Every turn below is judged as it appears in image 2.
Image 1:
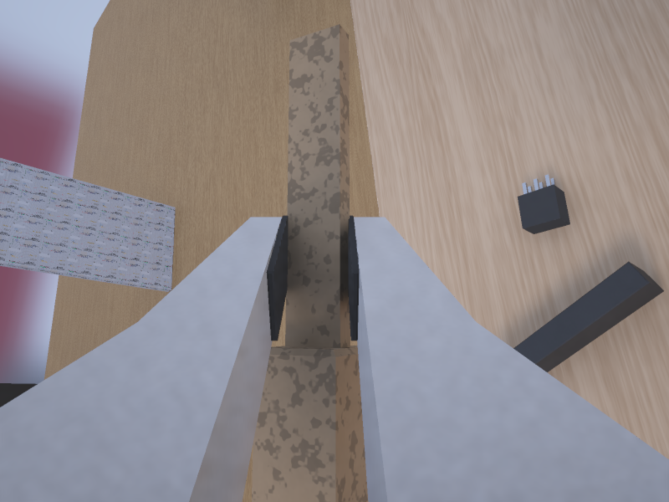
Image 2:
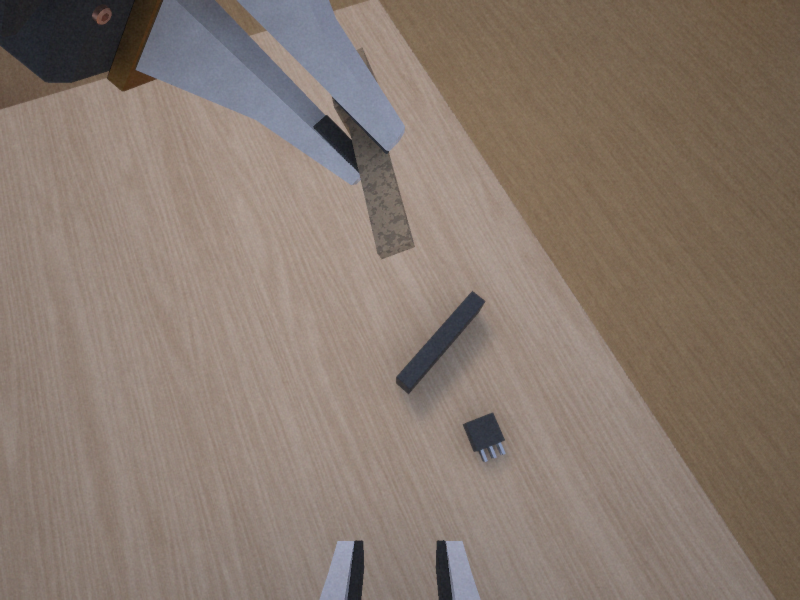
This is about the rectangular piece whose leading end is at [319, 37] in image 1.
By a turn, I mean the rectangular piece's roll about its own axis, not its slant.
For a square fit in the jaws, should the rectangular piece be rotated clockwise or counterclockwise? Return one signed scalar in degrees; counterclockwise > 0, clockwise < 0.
28
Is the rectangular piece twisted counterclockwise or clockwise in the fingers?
clockwise
